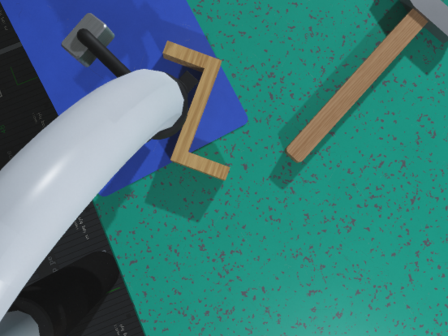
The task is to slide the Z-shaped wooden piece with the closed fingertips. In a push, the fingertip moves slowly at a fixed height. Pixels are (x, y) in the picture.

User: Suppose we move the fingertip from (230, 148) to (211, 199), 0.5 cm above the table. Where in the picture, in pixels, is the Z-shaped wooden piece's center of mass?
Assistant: (196, 111)

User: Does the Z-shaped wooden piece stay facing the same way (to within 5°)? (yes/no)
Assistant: no
